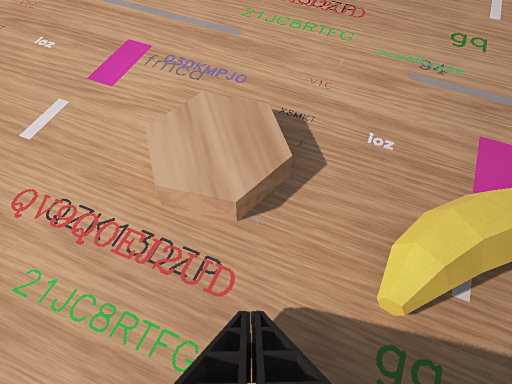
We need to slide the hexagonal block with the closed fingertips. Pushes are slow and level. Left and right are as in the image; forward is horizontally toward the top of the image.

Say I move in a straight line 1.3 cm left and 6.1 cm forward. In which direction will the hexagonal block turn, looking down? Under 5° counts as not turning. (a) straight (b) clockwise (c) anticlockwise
a

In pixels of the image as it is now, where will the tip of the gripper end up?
(221, 184)

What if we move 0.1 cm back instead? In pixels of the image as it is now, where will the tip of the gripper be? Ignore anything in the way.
(252, 331)

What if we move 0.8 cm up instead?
(252, 321)

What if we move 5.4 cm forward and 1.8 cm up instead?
(251, 170)
